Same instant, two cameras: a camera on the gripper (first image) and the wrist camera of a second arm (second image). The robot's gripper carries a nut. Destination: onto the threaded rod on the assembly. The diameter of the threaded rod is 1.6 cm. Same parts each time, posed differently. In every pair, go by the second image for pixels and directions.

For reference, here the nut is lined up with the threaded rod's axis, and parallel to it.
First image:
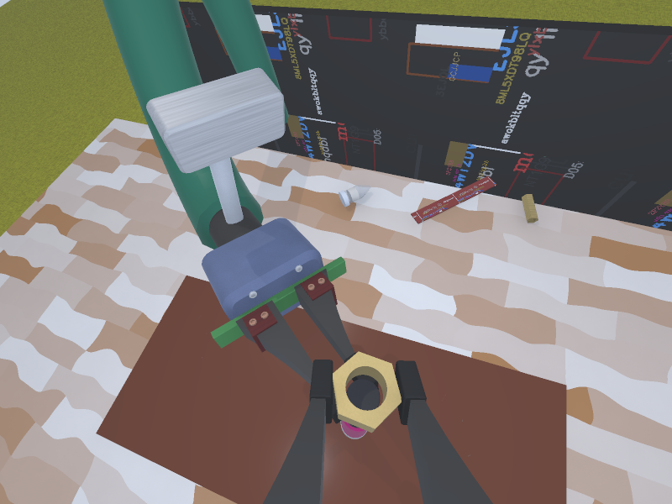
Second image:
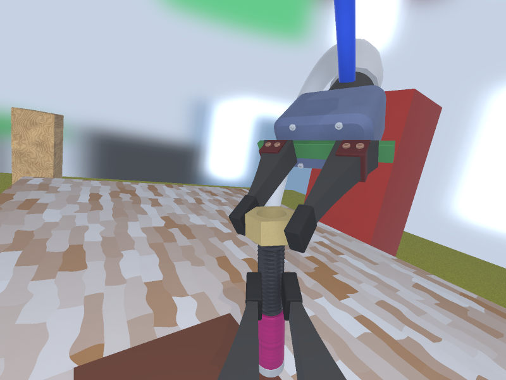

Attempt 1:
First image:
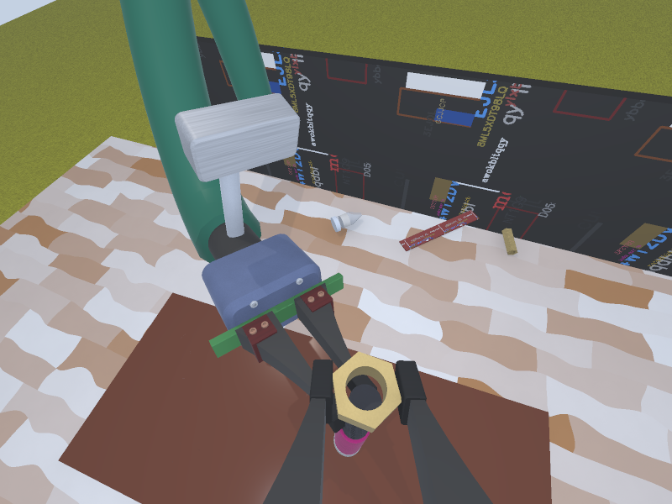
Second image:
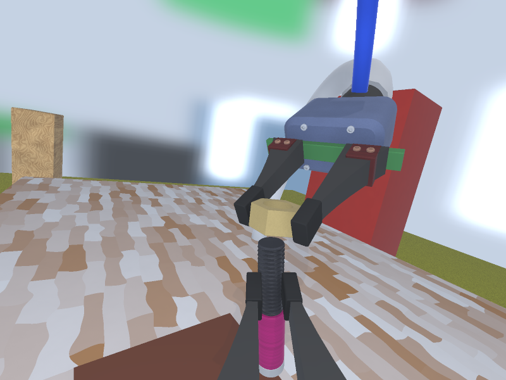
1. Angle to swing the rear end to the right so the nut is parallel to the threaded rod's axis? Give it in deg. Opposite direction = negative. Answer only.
-6
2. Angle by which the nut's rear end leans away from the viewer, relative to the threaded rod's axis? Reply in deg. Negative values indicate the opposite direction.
+3
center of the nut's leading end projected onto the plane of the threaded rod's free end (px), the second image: [274, 243]

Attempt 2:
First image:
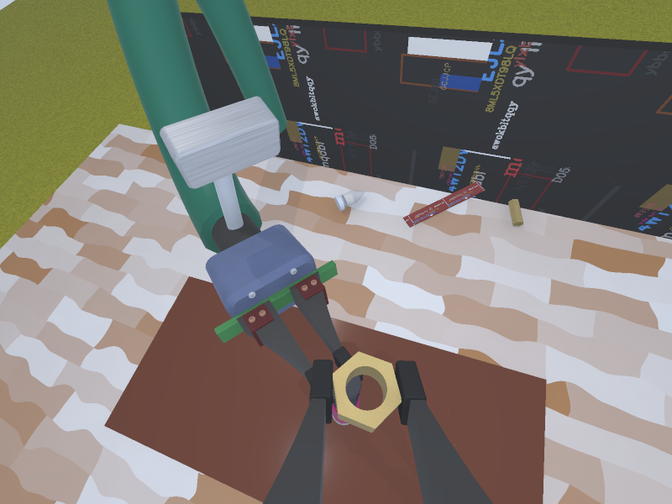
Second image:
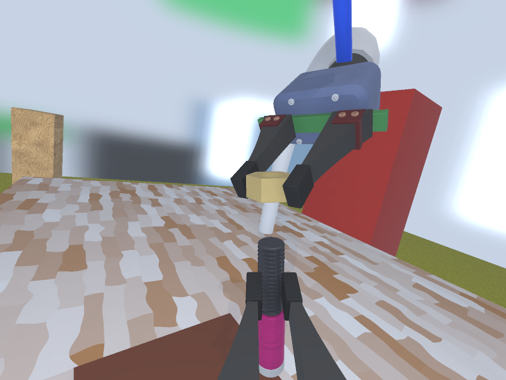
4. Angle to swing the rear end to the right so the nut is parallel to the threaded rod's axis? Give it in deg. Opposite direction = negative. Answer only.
0
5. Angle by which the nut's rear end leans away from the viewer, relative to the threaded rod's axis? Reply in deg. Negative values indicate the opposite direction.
0
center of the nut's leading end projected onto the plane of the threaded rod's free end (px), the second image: [270, 233]
